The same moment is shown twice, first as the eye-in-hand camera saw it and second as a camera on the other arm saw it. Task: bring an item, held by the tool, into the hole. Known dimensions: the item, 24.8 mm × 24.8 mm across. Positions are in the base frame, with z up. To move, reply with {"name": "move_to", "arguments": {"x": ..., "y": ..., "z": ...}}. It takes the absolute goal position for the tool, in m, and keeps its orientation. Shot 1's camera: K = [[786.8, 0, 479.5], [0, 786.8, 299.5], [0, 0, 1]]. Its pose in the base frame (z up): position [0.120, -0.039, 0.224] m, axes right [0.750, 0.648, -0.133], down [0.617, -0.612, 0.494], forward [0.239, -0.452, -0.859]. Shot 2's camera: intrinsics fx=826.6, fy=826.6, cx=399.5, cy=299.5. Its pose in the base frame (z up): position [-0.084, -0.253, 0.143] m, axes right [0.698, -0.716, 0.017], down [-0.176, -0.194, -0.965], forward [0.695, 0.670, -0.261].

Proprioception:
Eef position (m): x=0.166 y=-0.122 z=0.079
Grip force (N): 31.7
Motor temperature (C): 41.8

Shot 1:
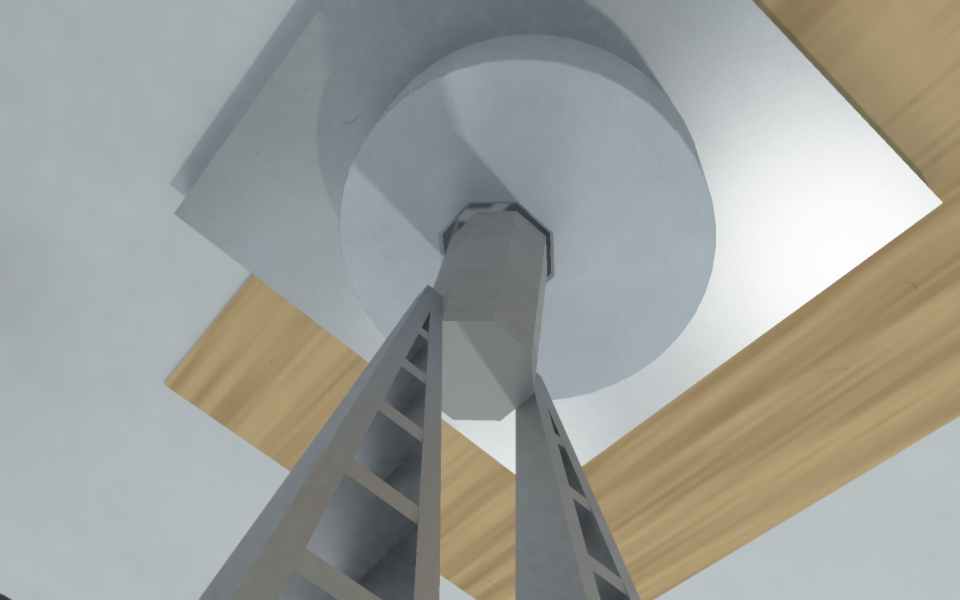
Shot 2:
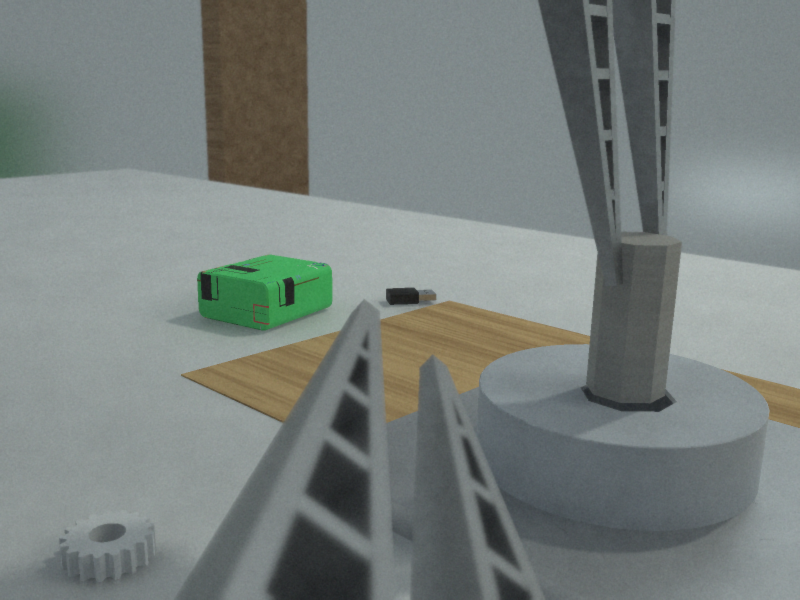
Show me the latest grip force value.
31.7 N
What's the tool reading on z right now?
0.079 m
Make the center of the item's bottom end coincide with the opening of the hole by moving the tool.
{"name": "move_to", "arguments": {"x": 0.166, "y": -0.123, "z": 0.078}}
